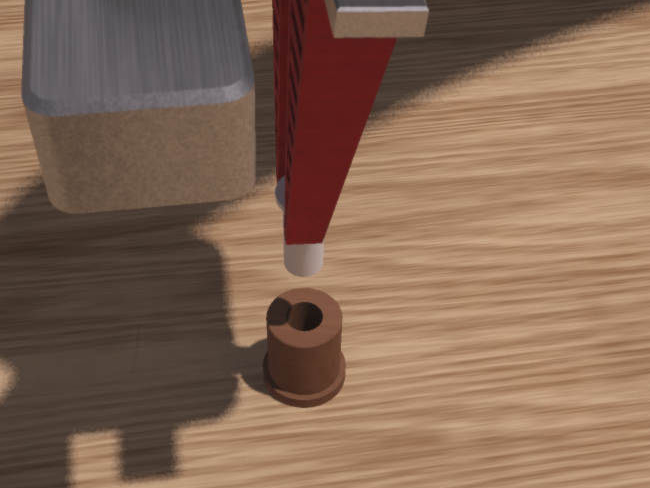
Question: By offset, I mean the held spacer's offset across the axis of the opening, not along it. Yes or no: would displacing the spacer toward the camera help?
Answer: No
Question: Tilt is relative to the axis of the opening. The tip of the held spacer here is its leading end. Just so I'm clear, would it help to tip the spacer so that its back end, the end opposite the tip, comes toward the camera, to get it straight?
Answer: No
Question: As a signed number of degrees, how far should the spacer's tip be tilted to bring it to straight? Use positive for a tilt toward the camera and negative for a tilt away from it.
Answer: +4°
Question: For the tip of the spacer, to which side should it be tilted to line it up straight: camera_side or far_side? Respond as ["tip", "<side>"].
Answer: ["tip", "camera_side"]
